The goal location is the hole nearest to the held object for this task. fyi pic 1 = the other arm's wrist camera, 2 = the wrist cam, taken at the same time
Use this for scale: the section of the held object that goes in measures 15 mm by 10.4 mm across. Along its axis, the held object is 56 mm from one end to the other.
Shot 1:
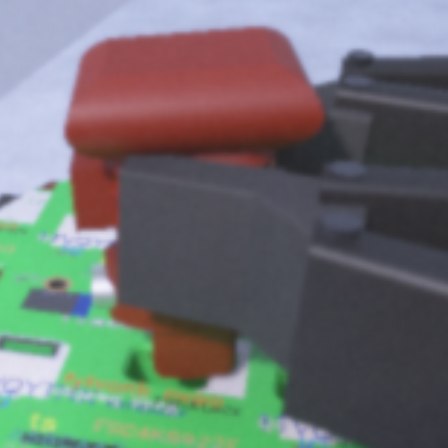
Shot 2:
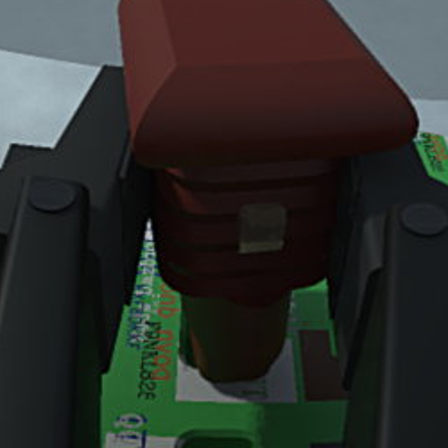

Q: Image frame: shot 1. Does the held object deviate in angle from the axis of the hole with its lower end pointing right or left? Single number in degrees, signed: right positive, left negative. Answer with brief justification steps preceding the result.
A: Lower end at [194, 361]
50 mm back along its center line: [187, 91]
If it were straight, that would be at [219, 92]
The difference has a component of 31.7 px left
At about 6.76 px/mm, that's 31.7 / 6.76 = 4.7 mm
Its tail end leans asin(4.7 / 50) = 5° that way, so its lower end points right
Final answer: 5

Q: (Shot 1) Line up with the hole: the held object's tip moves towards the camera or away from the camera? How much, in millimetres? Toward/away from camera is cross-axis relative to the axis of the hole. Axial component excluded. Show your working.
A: Shot 1: lower end at [194, 361], hole at [169, 365]
Shot 2: lower end at [227, 348], hole at [220, 330]
Let g be the gap along the axis, d the offset away from shot 1's camera, and s the offset to the right in shot 1
s ≈ 4.5 mm
In shot 1 it looks 1.1 mm out along the axis: 0.8 g + 0.6 d - 0.01 s = 1.1
In shot 2 it looks 1.3 mm across the axis (right is positive): 0.99 d + 0.14 s = 1.3
Solving: g = 0.9 mm, d = 0.7 mm
Final answer: Towards, 0.7 mm

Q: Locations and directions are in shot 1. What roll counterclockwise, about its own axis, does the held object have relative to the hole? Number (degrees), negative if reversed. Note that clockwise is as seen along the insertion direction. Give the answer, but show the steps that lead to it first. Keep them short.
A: Across its lower end, its midline runs from [155, 363] to [233, 360]
Matched to the hole, that would run from [156, 359] to [233, 364]
So it's rolled about 10° counterclockwise
Final answer: 10

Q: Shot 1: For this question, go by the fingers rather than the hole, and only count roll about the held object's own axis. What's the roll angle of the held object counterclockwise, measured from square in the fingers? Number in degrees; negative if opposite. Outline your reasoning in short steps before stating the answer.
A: Across its lower end, its midline runs from [155, 363] to [233, 360]
Square in the fingers, that would run from [156, 358] to [233, 365]
So it's rolled about 13° counterclockwise
Final answer: 13

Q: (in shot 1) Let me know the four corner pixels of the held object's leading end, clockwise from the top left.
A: [155, 348], [231, 345], [235, 376], [155, 379]

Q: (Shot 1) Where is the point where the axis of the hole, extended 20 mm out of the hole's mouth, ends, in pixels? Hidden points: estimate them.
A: [176, 272]

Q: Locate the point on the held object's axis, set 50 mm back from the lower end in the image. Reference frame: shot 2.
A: [247, 64]

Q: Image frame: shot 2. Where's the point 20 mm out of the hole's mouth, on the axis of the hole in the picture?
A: [225, 245]

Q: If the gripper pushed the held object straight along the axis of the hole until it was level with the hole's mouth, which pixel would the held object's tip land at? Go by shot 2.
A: [227, 351]

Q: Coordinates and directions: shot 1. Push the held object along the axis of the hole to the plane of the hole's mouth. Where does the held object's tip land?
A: [194, 365]
